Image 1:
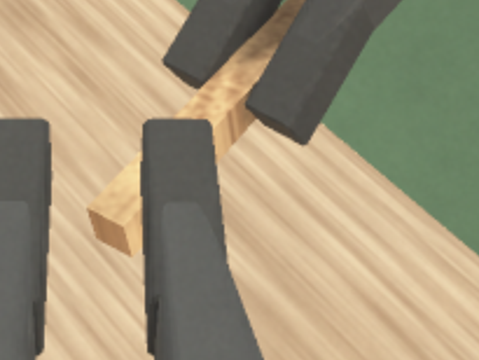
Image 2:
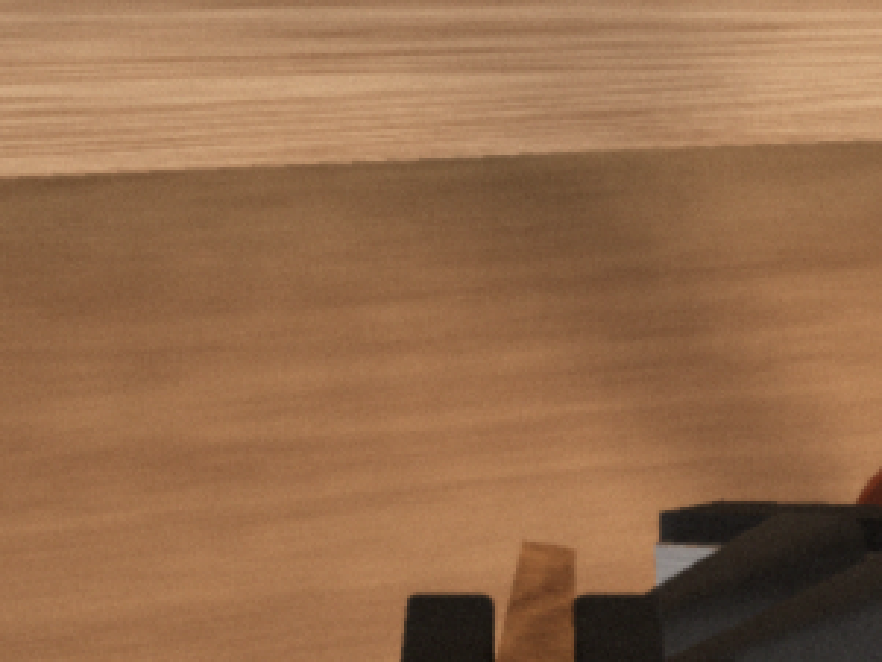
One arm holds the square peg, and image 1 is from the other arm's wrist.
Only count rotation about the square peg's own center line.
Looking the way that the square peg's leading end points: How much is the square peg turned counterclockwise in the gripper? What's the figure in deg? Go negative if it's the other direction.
-8
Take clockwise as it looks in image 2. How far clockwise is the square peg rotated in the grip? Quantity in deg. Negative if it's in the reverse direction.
+8
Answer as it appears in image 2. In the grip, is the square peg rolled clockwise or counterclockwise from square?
clockwise
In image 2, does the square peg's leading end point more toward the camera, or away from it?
away
